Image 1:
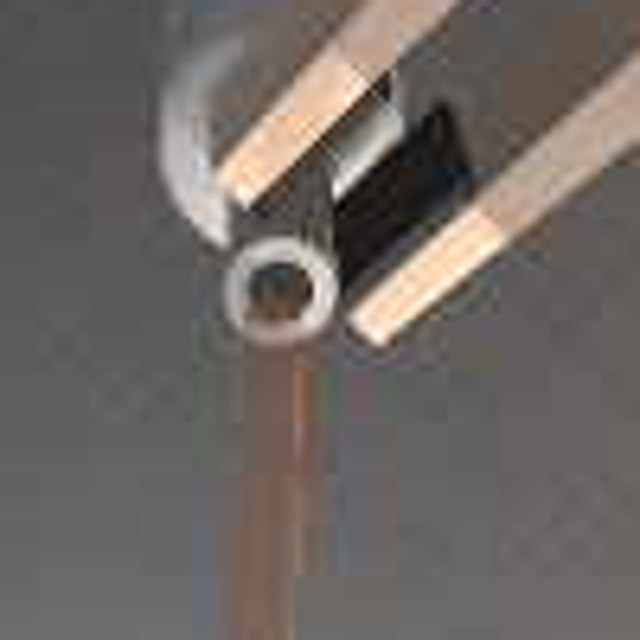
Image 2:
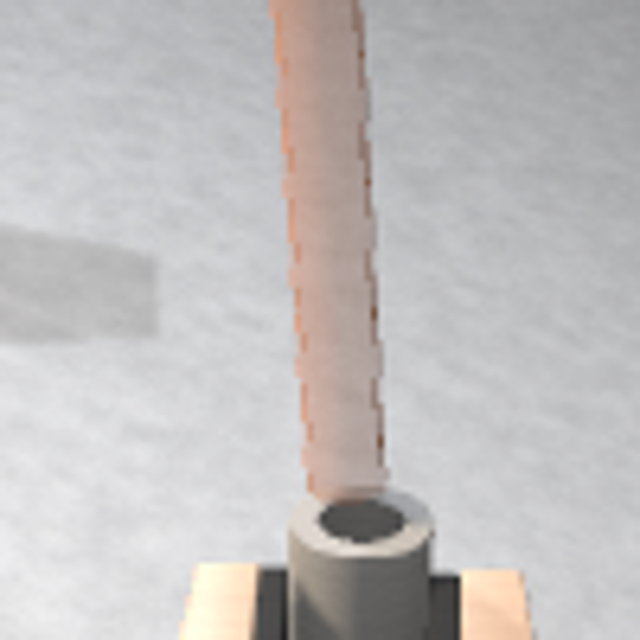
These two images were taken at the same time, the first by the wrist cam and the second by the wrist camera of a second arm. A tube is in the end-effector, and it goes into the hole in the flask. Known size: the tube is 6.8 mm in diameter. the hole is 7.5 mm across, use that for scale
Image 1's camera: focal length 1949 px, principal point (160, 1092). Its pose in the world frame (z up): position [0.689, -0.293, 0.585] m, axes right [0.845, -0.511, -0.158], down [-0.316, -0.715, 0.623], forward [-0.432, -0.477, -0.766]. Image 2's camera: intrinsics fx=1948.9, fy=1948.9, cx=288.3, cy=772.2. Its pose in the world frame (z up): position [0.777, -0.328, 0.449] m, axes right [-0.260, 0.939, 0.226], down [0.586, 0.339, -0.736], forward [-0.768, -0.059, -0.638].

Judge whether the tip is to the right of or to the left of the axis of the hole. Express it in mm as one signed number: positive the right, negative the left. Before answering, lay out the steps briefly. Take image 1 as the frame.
Tip at (272, 322), hole at (279, 292)
Gap along the axis ≈ 1.9 mm
Pushed straight in, it lands at (272, 314)
Its miss has a component of 7.6 px to the left
Scale that way ≈ 8.9 px/mm
Offset = 7.6 / 8.9 = 0.9 mm
Answer: -0.9
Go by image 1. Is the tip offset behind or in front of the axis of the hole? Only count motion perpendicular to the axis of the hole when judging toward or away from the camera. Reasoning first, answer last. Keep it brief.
Image 1: tip at (272, 322), hole at (279, 292)
Image 2: tip at (346, 487), hole at (361, 520)
Let g be the gap along the axis, d the offset away from image 1's camera, and s the offset to the right in image 1
s ≈ -0.8 mm
In image 1 it looks 3.2 mm out along the axis: 0.47 g + 0.88 d = 3.2
In image 2 it looks 2.8 mm out along the axis: 0.87 g + 0.34 d - 0.37 s = 2.8
Solving: g = 1.8 mm, d = 2.7 mm
Answer: Behind
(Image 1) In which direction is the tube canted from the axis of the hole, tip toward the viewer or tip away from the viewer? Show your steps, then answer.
If it were straight, the tube would be seen about 29° from end-on
It's seen about 36° from end-on
Its rear end leans 36 - 29 = 7° away from the viewer, so its tip points toward the viewer
Answer: Toward
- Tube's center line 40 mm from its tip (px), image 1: (262, 574)
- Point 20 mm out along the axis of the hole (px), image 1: (280, 388)
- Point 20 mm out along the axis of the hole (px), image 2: (369, 300)
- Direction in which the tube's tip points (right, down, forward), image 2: [0.07, 0.85, 0.51]
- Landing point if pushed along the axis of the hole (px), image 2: (346, 506)
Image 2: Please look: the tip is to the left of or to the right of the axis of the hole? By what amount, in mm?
Left, 1.4 mm
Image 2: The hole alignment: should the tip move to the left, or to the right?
Right
